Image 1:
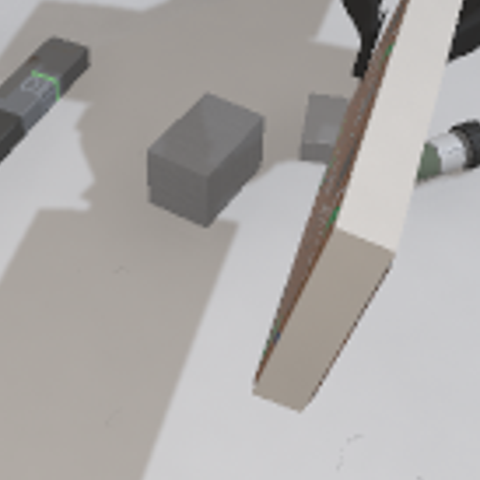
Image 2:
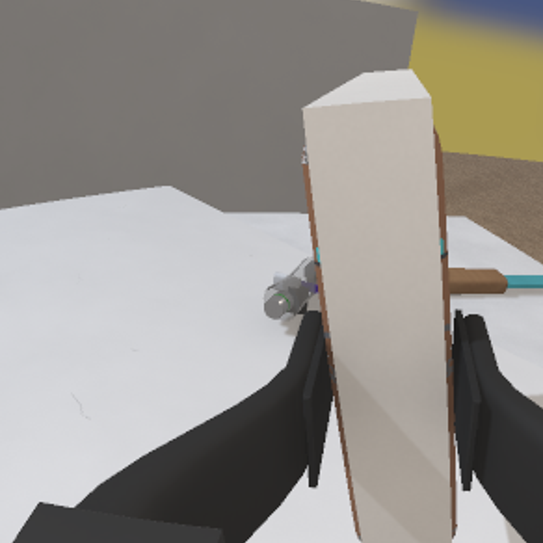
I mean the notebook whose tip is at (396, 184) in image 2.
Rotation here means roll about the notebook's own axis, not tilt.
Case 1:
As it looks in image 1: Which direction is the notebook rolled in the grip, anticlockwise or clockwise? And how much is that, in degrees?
6 deg clockwise
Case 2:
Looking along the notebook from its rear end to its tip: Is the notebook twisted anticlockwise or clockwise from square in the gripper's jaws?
anticlockwise
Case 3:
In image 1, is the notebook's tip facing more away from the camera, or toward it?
toward
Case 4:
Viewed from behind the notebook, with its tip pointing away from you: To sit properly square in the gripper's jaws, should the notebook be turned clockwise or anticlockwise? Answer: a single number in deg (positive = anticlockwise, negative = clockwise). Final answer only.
-6
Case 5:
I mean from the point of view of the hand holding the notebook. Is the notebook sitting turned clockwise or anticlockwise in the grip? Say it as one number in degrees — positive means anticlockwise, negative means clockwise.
6
